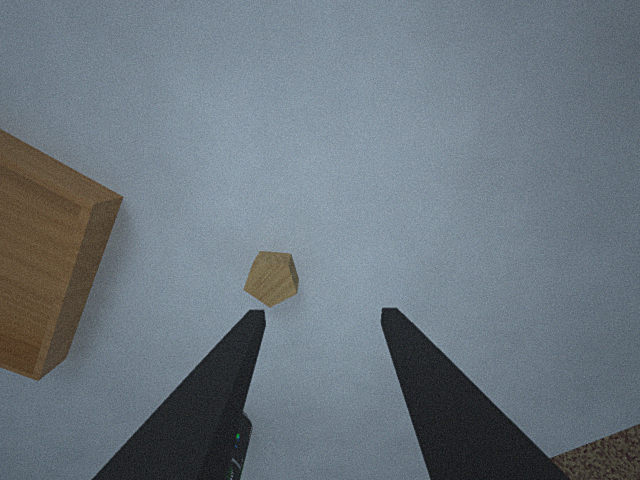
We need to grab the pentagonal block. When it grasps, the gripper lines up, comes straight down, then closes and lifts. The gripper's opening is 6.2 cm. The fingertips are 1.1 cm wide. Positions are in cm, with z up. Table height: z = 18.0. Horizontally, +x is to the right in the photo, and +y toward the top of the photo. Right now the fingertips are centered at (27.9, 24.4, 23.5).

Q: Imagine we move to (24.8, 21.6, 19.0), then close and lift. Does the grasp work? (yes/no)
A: no
